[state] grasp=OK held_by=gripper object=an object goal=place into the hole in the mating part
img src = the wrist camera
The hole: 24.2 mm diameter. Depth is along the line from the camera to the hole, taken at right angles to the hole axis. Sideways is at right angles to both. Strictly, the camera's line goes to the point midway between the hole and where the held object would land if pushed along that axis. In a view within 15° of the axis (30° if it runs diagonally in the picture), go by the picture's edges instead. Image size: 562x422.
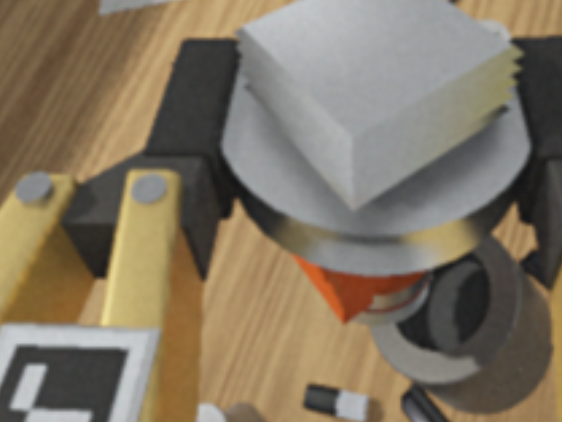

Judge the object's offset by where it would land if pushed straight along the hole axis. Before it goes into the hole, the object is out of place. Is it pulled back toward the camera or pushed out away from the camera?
Pushed out
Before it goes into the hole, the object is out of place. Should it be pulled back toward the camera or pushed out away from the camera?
Pulled back
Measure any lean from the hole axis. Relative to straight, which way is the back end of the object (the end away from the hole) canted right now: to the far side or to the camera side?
Camera side
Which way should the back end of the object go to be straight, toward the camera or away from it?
Away from the camera, by 17°.
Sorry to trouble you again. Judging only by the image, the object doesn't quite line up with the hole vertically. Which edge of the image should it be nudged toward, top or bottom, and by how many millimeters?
Top, 6 mm
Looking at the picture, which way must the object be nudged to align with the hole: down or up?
Up
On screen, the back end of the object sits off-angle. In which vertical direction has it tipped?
Up
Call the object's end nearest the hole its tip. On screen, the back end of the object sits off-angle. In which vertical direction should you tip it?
Down
